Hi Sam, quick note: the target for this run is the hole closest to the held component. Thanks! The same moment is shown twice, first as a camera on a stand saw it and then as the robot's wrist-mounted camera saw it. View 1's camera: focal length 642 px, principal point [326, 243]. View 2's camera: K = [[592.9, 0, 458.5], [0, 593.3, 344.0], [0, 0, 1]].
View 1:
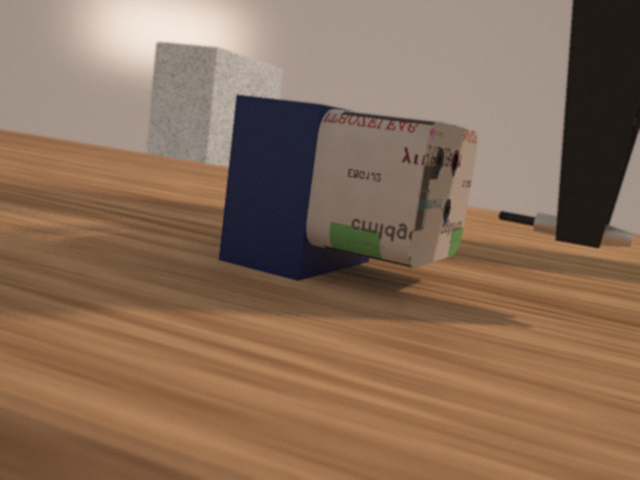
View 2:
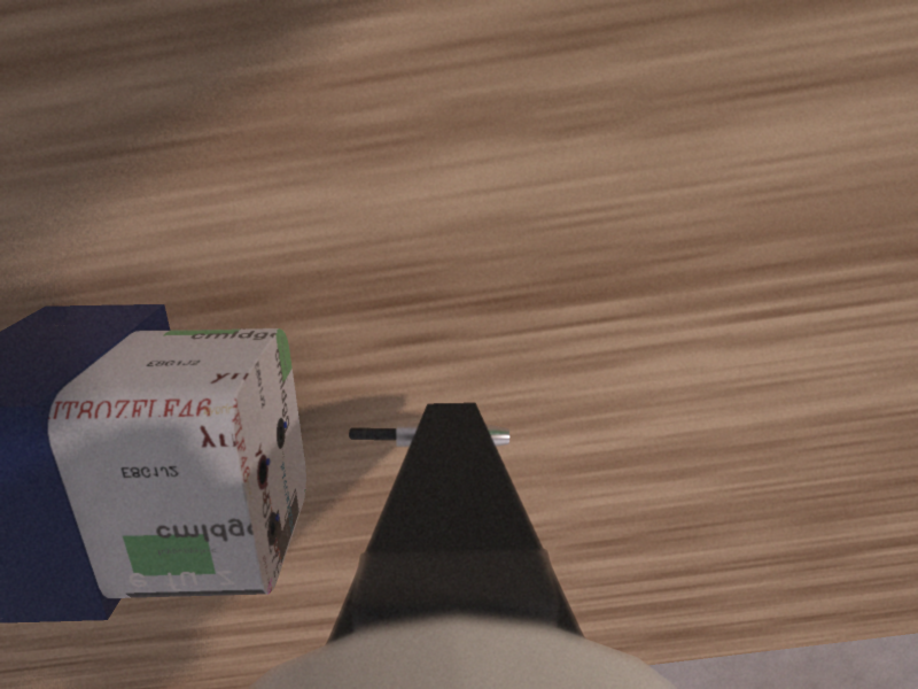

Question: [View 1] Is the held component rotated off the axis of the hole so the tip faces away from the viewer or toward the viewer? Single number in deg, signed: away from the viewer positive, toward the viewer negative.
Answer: 3
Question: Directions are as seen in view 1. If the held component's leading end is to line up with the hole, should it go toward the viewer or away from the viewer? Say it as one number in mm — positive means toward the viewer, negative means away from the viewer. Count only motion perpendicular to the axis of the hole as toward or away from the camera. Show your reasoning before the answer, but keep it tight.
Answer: View 1: tip at [499, 215], hole at [447, 210]
View 2: tip at [349, 433], hole at [280, 433]
Let g be the gap along the axis, d the offset away from view 1's camera, and s the offset downward in view 1
s ≈ -1.7 mm
In view 1 it looks 19.8 mm out along the axis: 0.96 g + 0.29 d = 19.8
In view 2 it looks 0.6 mm across the axis (down is positive): -0.89 d - 0.45 s = 0.6
Solving: g = 20.6 mm, d = 0.2 mm
=> 0.2
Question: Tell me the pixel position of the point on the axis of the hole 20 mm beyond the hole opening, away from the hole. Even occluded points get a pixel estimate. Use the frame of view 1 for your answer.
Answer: [496, 219]
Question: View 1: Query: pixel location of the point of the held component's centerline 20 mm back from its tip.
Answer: [552, 225]
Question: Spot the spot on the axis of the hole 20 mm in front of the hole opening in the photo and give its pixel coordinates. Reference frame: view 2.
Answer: [348, 431]
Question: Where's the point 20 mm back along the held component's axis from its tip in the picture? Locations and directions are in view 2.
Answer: [417, 434]
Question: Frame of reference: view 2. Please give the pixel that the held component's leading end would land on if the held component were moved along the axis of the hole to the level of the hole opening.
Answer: [279, 435]
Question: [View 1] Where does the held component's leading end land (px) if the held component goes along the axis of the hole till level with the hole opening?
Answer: [448, 205]
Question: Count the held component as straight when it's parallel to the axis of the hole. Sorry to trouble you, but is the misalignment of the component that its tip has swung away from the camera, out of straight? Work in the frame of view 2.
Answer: No
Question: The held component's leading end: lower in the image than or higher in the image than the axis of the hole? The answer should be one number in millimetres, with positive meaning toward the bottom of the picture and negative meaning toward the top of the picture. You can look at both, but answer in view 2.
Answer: 0.6
